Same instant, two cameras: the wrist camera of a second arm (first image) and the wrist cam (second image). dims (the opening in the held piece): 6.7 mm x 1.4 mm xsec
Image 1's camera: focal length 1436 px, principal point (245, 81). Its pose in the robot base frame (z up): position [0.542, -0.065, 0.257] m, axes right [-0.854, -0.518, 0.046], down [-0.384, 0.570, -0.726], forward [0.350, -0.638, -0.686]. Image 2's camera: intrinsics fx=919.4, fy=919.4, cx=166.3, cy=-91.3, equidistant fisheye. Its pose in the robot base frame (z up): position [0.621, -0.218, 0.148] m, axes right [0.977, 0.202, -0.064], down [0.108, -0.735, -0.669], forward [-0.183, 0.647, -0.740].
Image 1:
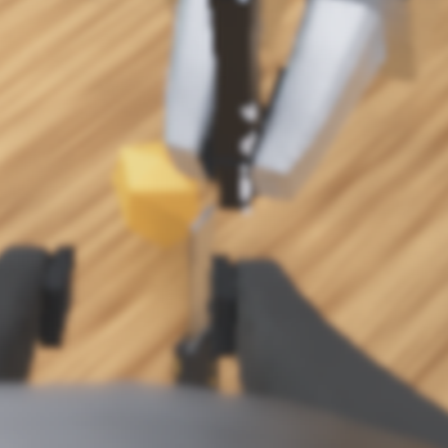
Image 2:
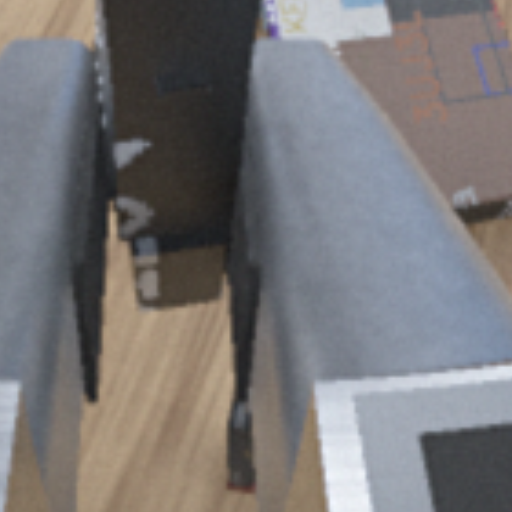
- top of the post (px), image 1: (202, 217)
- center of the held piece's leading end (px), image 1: (240, 187)
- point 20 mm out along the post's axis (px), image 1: (206, 130)
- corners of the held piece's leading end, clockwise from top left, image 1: (229, 161), (262, 165), (250, 214), (216, 210)
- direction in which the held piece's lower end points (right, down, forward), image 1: [0.01, 0.74, 0.67]
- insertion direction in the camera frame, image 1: [-0.05, 0.73, 0.69]
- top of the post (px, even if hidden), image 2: (262, 300)
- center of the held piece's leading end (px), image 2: (166, 232)
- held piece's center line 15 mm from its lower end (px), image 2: (166, 120)
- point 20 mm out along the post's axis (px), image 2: (272, 191)
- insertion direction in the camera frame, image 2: [0.06, 0.67, 0.74]
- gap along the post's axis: 11.1 mm
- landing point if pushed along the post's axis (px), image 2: (176, 286)
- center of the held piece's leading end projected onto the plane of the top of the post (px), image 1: (237, 234)
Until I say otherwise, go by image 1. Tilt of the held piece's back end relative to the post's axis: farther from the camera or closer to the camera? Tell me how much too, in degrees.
1.2 degrees farther
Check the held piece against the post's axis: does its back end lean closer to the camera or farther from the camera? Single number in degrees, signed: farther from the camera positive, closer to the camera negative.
1.2
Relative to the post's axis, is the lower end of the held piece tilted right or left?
right
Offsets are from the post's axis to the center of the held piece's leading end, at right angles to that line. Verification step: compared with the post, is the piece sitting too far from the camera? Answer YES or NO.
NO
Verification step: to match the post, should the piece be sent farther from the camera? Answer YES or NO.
YES
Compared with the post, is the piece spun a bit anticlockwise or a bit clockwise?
anticlockwise
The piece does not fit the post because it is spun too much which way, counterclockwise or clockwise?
counterclockwise
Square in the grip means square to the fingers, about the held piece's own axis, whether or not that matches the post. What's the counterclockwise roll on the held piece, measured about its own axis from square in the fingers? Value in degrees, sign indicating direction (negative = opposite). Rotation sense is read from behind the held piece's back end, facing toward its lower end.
9.3
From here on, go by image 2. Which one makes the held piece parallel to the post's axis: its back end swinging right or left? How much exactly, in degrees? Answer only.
3.7 degrees left
